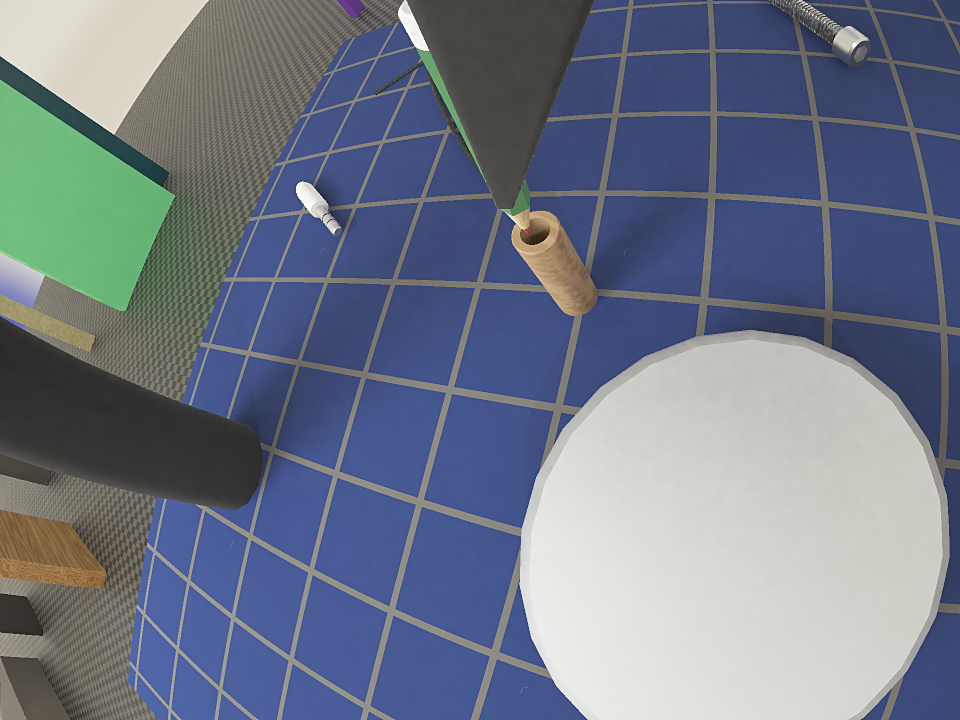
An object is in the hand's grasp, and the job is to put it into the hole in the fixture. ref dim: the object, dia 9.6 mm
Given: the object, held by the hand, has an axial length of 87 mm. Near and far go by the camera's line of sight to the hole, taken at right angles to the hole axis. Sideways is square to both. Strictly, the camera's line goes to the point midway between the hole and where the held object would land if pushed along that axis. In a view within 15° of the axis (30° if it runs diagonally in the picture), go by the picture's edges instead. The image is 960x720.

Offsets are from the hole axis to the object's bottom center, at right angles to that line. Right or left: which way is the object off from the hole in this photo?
It's off to the left.

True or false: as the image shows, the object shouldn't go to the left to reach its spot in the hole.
True

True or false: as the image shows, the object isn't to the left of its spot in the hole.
False

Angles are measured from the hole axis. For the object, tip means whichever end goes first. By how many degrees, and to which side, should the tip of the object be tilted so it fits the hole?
6° to the right

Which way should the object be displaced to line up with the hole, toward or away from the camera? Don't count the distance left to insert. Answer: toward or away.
away

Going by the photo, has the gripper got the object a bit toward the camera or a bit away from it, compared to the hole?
A bit toward the camera, 4 mm.

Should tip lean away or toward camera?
toward
